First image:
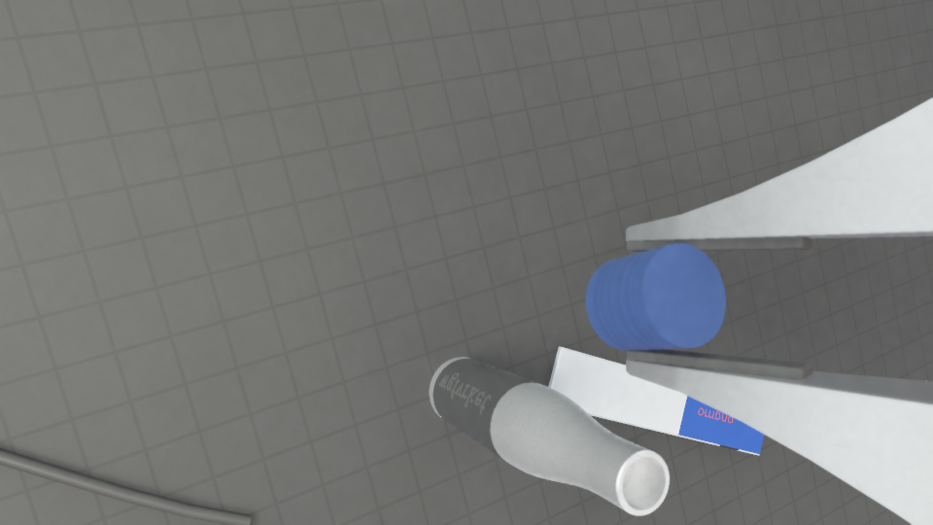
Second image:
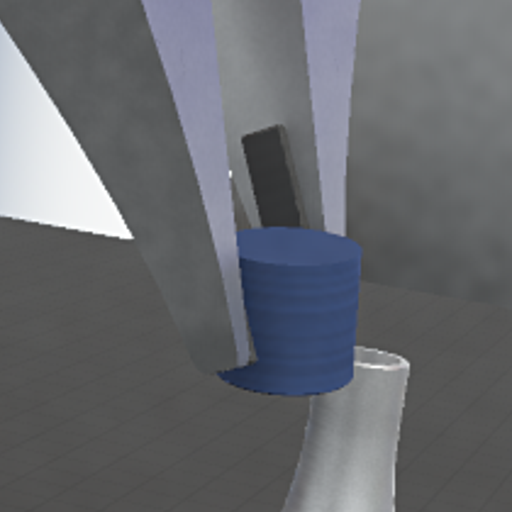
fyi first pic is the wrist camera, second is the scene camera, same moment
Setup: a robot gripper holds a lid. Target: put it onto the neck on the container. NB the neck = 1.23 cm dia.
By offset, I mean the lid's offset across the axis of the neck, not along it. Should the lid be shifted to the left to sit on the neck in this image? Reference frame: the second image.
No
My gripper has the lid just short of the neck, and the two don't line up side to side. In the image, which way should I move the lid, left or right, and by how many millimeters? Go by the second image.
Right, 9.7 mm
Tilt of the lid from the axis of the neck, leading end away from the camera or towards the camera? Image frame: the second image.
away
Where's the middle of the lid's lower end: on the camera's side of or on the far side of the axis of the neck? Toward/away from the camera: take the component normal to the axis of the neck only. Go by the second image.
camera's side
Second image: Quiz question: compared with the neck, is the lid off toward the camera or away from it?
Toward it
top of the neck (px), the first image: (644, 483)
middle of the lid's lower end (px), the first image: (623, 304)
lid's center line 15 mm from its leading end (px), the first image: (682, 295)
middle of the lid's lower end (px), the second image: (282, 373)
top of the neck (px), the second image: (364, 356)
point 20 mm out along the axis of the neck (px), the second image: (386, 210)
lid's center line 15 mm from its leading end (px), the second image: (290, 252)
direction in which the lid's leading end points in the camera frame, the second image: [-0.02, 0.96, 0.29]
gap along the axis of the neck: 2.8 mm
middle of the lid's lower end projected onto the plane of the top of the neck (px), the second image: (279, 395)
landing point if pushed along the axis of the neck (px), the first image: (614, 303)
